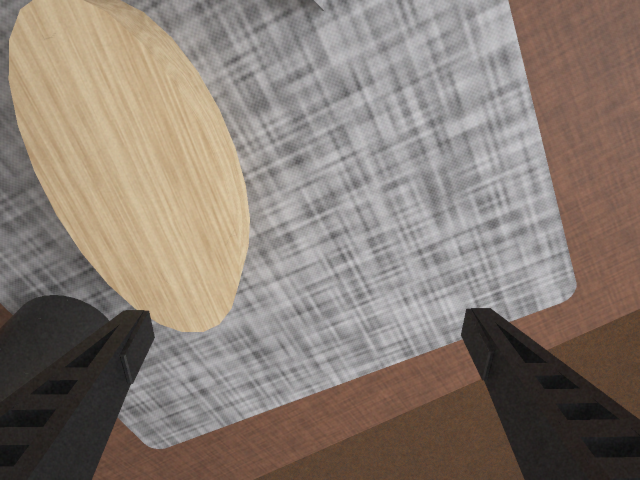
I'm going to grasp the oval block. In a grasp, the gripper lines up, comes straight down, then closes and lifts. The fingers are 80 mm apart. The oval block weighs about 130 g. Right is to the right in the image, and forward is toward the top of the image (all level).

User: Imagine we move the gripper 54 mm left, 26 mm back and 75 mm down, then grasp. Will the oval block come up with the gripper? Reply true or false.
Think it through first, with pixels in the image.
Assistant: Open fingertips: (93, 263) and (278, 262)
Their height above the table: 18 mm
Way in: clear.
The fingers overlap it by 16 mm from their tips.
Width at the pads: 54 mm
Once gripped, the pads press on it about 15° from head-on.
Weight: about 130 g
Center of mass: (152, 179), 38 mm horizontally from the middle of where it's gripped
The pads can hold that.
Answer: true

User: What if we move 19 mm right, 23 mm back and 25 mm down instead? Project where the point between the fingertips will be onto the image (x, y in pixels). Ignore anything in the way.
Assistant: (366, 329)

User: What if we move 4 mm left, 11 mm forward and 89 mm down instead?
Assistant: (298, 170)

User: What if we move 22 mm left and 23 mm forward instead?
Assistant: (211, 245)

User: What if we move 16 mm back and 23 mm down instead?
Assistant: (309, 317)

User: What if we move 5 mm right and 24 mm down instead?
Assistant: (325, 273)

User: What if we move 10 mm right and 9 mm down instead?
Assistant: (343, 302)

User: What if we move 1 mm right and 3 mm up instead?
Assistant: (313, 329)
